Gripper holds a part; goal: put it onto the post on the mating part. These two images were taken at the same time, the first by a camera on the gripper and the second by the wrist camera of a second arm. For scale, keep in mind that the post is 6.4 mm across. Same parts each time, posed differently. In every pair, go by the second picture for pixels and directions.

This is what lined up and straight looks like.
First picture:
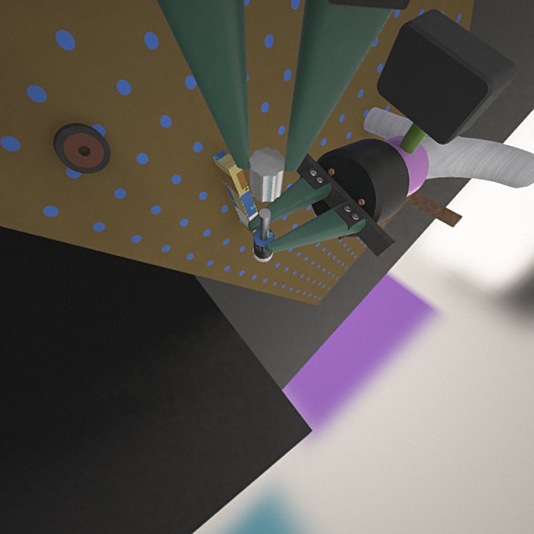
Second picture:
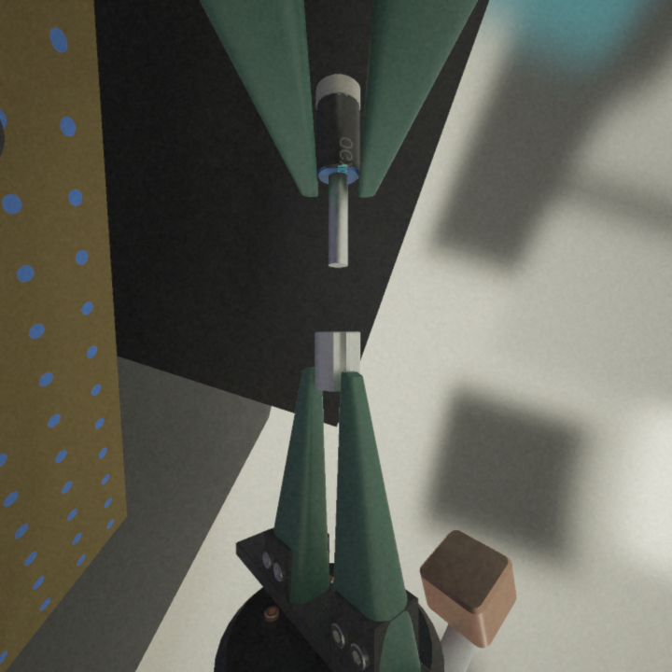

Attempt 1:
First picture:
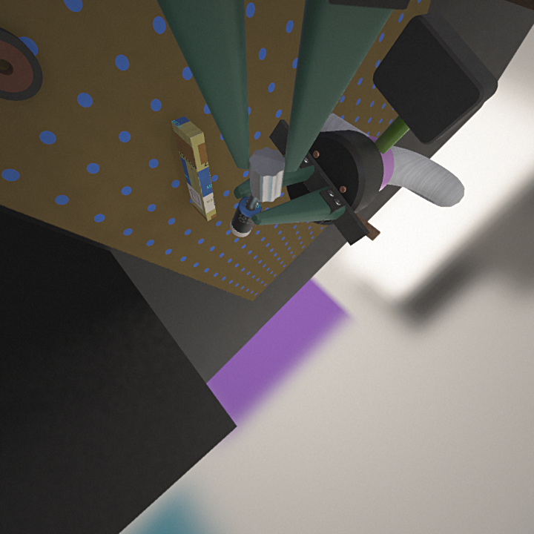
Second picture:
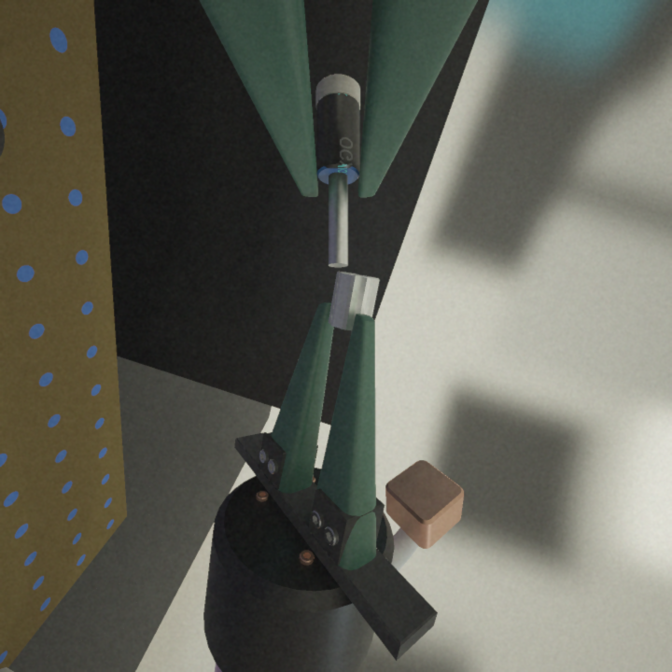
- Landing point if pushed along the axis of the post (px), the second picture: (358, 268)
